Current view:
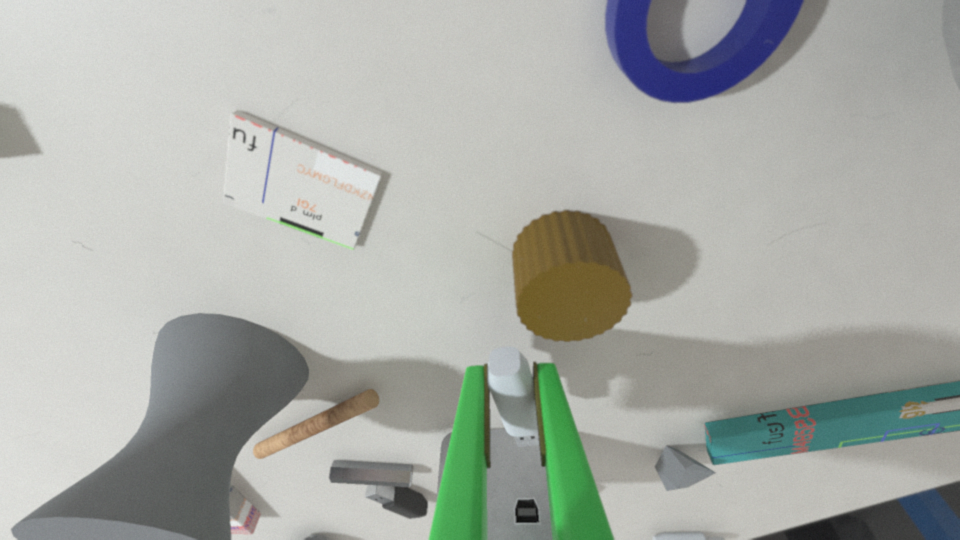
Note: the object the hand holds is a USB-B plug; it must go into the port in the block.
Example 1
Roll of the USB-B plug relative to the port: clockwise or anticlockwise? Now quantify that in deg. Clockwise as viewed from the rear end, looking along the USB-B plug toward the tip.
0°
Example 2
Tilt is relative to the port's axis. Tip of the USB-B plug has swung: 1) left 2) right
2
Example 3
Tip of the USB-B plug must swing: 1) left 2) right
1
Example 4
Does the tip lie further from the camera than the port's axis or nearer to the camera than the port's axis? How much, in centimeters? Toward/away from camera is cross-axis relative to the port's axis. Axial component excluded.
1.2 cm further
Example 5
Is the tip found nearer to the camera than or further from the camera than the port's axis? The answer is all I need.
Further
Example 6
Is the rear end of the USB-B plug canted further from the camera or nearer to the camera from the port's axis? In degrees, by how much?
0°
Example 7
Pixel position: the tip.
(529,435)
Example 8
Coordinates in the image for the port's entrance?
(526,510)
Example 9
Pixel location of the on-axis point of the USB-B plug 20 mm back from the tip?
(518,403)
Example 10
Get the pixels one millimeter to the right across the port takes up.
2.8
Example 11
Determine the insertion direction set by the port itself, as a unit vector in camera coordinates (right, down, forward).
[0.10, 0.75, 0.65]
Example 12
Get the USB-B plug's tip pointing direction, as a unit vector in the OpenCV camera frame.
[0.24, 0.74, 0.63]
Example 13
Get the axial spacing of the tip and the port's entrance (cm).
3.2
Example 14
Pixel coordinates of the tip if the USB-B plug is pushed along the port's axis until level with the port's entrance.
(531,476)
